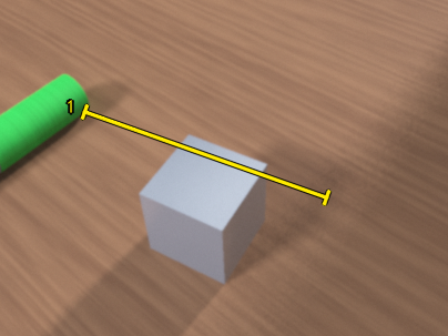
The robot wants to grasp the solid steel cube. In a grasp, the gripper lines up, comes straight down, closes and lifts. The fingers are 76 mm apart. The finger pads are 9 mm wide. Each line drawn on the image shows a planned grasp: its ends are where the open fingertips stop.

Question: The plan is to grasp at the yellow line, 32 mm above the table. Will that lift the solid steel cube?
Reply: No
